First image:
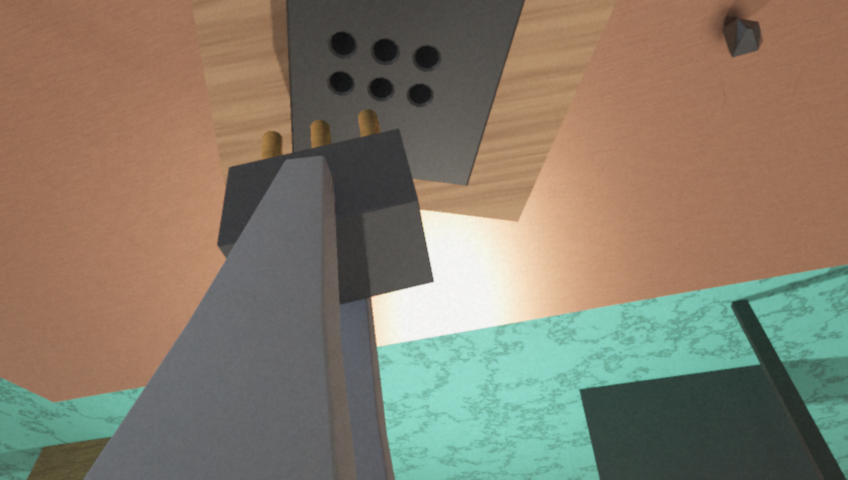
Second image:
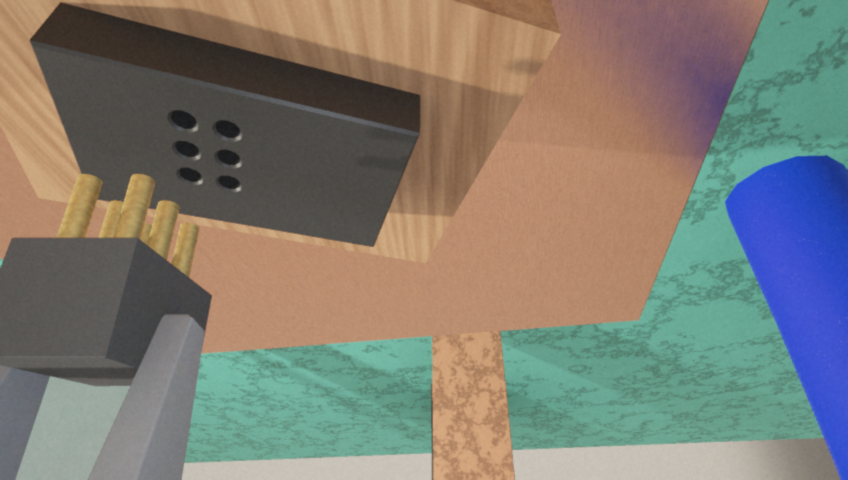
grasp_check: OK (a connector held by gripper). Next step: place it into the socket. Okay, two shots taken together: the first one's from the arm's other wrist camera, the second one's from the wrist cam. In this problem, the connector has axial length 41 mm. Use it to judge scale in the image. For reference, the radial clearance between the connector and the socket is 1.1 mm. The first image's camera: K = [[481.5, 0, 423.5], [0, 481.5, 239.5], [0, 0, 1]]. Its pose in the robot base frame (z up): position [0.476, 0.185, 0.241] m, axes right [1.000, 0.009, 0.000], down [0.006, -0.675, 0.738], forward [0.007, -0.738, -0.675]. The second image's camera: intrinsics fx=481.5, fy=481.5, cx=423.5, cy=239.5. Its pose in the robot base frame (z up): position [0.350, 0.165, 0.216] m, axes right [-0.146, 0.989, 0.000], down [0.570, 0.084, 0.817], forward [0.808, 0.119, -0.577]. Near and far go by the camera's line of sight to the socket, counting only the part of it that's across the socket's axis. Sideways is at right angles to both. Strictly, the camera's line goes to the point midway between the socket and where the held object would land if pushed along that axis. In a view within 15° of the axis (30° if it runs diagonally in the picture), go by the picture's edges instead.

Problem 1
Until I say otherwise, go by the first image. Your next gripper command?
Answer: Tilt the connector's rear end 10° to the left and 4° further from the camera, pivoting on its leading end. Twist it 17° clockwise, as seen from its rear end. Move the connector 11 mm to the right and 8 mm nearer to the camera. Then push it straight in.
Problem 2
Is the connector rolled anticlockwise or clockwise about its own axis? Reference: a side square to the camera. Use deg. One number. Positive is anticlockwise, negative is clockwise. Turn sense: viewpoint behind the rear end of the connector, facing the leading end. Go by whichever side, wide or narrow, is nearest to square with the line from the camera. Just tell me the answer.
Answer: +12
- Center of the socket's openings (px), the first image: (382, 71)
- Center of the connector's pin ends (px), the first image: (327, 147)
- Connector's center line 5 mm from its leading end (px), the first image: (328, 159)
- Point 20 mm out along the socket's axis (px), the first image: (378, 108)
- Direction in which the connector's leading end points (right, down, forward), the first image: [-0.18, -0.71, 0.68]
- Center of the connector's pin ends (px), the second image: (144, 205)
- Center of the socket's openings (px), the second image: (207, 155)
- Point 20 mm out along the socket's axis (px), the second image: (189, 205)
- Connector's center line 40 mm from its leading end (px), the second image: (100, 369)
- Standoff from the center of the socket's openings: 31 mm
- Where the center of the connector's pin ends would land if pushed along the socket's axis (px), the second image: (180, 121)
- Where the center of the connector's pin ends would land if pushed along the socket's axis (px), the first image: (341, 85)
